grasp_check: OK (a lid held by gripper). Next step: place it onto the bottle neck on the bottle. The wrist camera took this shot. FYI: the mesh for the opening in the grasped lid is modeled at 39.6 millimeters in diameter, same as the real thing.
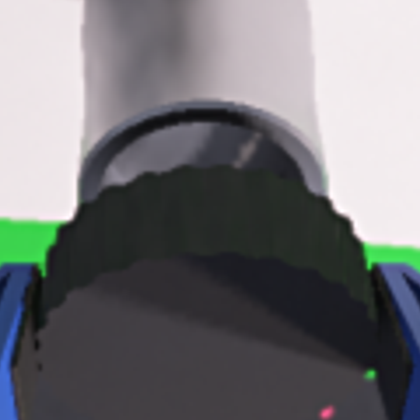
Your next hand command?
It's lined up and straight, so slide it straight on.
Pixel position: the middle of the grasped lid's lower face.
[205, 279]
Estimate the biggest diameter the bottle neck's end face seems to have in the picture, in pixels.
243 px
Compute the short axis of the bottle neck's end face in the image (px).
168 px
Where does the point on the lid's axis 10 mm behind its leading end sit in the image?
[207, 339]
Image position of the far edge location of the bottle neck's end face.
[205, 276]
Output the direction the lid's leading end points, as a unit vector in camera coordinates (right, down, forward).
[0.00, -0.78, 0.63]
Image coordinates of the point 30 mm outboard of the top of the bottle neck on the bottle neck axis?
[208, 371]
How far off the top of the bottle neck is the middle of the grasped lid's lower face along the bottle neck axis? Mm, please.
14.9 mm
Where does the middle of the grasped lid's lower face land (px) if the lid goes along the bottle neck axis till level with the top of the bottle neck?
[202, 201]
